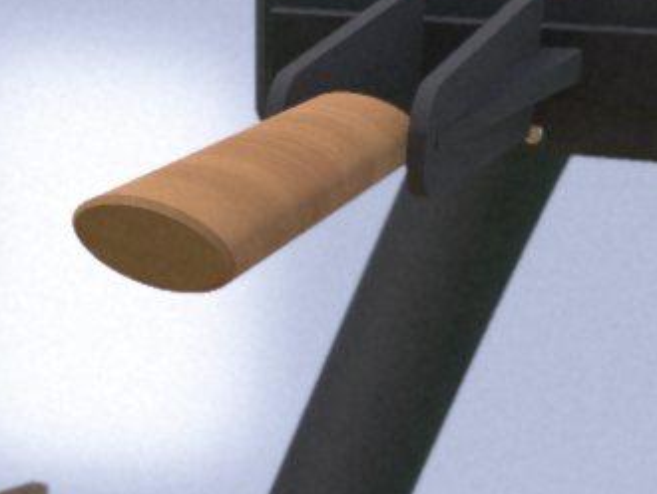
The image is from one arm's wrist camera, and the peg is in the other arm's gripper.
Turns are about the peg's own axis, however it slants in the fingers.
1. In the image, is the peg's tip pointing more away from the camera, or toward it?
Toward
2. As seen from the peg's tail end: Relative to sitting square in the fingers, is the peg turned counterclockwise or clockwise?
Counterclockwise
